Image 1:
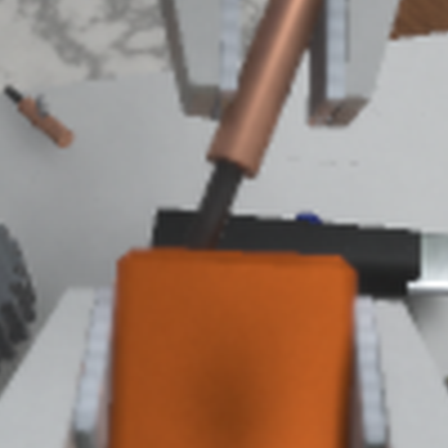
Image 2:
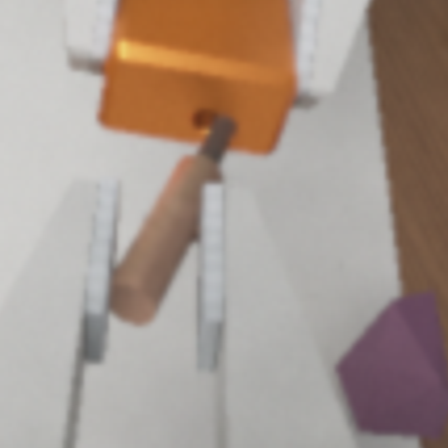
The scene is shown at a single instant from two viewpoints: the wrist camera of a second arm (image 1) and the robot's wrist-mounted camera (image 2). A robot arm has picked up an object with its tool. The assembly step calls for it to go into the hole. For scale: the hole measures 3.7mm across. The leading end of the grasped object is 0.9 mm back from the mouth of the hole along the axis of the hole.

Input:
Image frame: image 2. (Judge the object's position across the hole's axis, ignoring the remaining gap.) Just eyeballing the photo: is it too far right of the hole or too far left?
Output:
It's too far right.

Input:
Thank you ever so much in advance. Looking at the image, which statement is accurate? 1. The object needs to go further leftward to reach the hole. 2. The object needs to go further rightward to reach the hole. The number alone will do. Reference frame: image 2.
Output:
1

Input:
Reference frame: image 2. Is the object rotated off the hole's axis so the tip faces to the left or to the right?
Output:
Right

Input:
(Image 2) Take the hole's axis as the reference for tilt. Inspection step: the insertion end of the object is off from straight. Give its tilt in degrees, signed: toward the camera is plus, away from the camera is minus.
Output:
-2°

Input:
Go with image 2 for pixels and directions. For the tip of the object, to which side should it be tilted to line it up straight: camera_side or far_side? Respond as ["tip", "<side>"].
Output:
["tip", "camera_side"]

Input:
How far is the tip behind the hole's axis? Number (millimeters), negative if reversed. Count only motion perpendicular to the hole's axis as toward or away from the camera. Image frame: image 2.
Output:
0.2

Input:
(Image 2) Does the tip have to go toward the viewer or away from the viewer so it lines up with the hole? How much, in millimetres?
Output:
0.2 mm toward

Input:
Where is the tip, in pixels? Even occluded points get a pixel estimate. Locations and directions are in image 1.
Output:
(197, 251)

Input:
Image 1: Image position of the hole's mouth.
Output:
(221, 261)

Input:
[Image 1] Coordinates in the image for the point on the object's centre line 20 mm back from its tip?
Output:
(260, 92)

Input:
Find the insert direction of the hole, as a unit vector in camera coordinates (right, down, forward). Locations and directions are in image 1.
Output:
[-0.04, 0.99, -0.10]

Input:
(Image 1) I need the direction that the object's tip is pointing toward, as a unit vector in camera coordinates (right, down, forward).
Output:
[-0.36, 0.92, -0.13]

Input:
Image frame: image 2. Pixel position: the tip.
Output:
(226, 125)

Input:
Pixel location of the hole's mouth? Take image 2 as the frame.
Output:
(205, 120)

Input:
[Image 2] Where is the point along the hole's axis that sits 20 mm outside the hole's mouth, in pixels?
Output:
(204, 226)

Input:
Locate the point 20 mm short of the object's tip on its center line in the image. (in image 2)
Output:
(173, 222)

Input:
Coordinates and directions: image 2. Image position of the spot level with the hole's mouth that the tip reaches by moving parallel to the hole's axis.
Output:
(226, 121)

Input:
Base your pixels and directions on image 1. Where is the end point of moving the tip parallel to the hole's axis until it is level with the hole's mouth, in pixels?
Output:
(196, 259)

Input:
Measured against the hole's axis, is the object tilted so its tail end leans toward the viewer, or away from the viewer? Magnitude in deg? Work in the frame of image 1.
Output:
2° away
